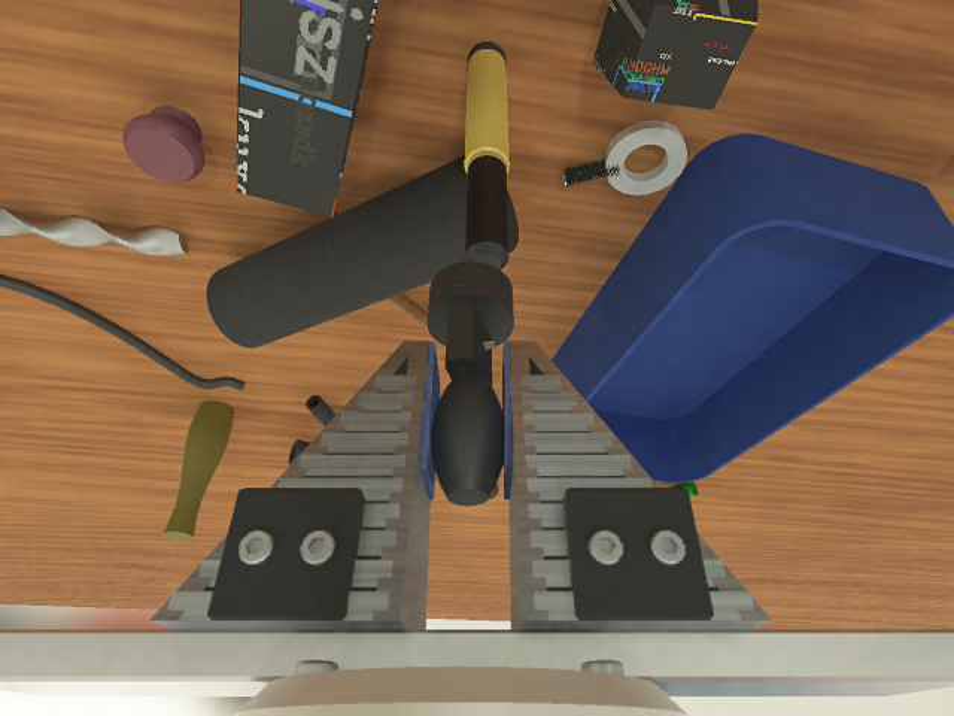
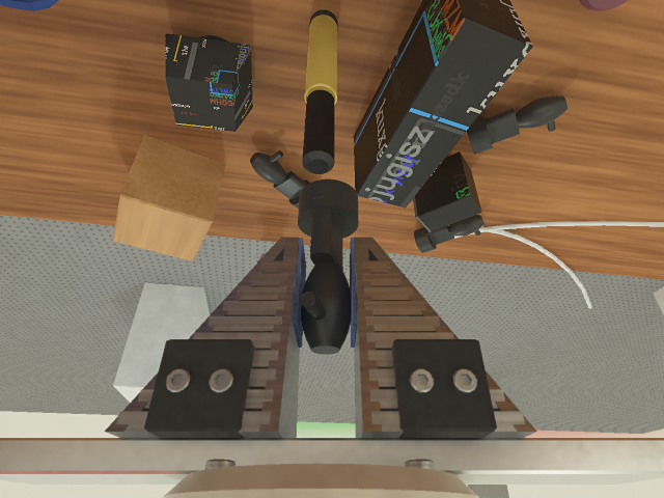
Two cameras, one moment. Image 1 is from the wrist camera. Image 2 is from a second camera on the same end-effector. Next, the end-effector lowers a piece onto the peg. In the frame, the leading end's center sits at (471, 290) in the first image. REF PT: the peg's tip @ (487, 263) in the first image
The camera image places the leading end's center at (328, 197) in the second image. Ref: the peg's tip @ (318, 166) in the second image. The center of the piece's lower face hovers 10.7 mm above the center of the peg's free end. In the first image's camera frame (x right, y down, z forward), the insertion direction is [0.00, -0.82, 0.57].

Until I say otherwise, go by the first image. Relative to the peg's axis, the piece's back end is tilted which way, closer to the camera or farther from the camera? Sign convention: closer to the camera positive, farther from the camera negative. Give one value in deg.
3
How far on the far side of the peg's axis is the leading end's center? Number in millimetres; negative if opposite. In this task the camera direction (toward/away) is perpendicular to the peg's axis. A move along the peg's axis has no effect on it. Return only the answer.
-2.5
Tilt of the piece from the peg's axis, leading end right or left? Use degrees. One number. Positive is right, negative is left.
0
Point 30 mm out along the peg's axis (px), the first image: (487, 372)
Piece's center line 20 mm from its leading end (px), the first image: (469, 365)
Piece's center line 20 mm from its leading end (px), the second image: (327, 253)
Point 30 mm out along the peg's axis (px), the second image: (314, 244)
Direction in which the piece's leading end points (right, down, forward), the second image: [0.00, -0.85, 0.53]
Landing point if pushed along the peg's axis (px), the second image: (329, 172)
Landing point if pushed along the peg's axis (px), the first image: (471, 255)
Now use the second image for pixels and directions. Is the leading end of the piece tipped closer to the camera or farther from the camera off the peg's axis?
Closer
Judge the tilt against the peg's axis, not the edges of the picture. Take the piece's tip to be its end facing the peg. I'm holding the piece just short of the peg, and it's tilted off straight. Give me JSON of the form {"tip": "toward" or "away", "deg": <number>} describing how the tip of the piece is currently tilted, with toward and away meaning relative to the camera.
{"tip": "toward", "deg": 3}
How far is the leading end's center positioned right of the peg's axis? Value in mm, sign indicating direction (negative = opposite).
3.6
